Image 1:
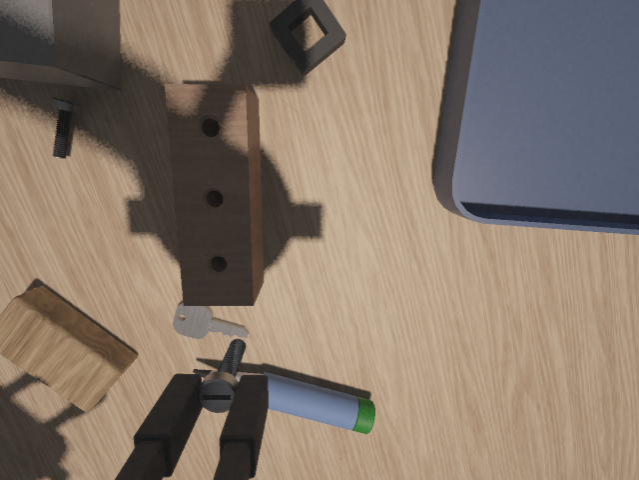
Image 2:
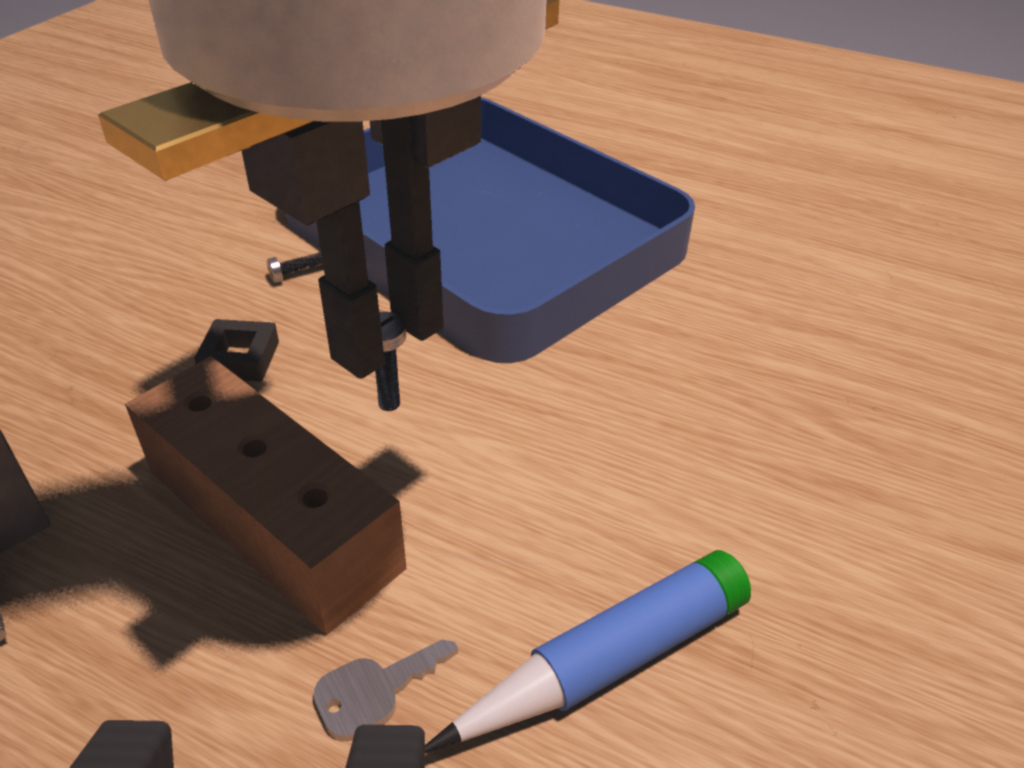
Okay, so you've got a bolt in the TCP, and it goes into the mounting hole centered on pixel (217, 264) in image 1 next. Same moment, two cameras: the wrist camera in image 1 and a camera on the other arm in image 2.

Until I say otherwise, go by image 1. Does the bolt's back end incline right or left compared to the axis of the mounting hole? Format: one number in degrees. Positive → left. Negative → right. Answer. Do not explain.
0
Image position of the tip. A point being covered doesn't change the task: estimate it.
(238, 345)
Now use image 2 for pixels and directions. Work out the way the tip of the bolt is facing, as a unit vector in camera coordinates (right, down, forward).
[-0.03, 0.73, 0.68]
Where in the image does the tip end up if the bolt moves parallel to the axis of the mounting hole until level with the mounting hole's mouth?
(399, 496)
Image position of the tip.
(389, 404)
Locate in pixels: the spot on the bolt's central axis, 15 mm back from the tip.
(385, 362)
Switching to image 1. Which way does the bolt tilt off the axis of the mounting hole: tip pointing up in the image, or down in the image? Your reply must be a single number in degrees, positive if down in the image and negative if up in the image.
-1
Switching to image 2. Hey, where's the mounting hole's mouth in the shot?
(314, 495)
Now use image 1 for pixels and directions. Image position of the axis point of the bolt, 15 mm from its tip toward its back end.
(227, 370)
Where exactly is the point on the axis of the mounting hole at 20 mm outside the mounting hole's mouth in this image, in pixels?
(203, 279)
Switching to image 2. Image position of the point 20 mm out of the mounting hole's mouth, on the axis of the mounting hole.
(305, 448)
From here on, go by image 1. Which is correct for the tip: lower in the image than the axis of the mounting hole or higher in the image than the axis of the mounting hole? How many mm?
18.7 mm lower
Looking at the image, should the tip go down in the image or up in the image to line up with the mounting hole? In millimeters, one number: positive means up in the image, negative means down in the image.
+18.7
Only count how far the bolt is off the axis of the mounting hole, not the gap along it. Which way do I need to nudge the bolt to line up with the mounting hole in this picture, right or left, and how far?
Left, 16.4 mm
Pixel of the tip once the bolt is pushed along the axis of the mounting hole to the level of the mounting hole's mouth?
(255, 303)
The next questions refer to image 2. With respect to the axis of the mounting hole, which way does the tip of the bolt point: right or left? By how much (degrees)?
0 degrees
